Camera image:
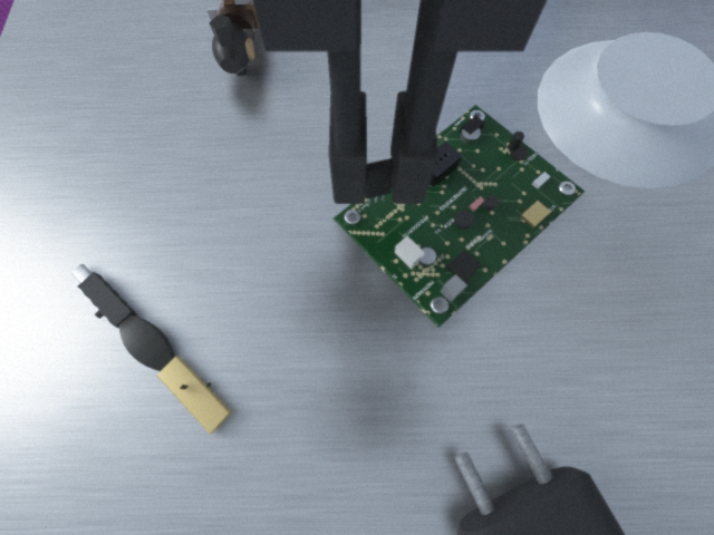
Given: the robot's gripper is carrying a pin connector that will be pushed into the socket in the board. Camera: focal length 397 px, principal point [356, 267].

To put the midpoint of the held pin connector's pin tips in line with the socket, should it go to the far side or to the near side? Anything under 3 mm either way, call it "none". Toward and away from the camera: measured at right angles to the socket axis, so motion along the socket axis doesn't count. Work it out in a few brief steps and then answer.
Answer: Tip at [376, 201], socket at [441, 158]
Gap along the axis ≈ 4.7 mm
Pushed straight in, it lands at [376, 208]
Its miss has a component of 58.0 px to the near side
Scale that way ≈ 2.3 px/mm
Offset = 58.0 / 2.3 = 25.2 mm
Final answer: Far side
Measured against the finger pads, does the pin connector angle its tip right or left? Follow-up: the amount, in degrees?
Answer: 0 deg
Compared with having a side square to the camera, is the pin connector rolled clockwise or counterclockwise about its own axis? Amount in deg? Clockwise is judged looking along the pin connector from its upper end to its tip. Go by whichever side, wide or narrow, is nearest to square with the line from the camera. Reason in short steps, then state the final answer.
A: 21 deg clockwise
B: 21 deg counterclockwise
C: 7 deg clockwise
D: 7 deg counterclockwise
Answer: Across its tip, its midline runs from [368, 203] to [384, 199]
Square to the camera, that would run from [367, 201] to [384, 202]
So it's rolled about 21° counterclockwise
Final answer: B
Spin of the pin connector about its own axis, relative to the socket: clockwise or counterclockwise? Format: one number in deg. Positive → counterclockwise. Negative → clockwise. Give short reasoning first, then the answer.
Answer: Across its tip, its midline runs from [368, 203] to [384, 199]
Matched to the socket, that would run from [370, 206] to [382, 197]
So it's rolled about 26° clockwise
Final answer: -26
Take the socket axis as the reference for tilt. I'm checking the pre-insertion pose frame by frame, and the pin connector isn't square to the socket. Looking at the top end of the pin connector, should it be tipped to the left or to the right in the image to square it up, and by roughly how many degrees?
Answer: To the left, about 2°
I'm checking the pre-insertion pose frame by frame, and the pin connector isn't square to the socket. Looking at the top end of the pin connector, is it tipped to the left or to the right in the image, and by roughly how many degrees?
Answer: To the right, about 2°
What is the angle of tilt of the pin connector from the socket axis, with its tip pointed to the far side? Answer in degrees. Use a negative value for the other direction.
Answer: -1
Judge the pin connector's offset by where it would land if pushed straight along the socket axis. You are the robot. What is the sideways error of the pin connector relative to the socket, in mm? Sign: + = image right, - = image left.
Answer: -21.2 mm
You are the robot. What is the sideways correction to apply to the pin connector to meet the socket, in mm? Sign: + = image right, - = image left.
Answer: +21.2 mm
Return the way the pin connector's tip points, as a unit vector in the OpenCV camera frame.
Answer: [0.00, 0.34, 0.94]
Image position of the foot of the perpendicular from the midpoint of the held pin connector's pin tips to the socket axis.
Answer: [443, 151]
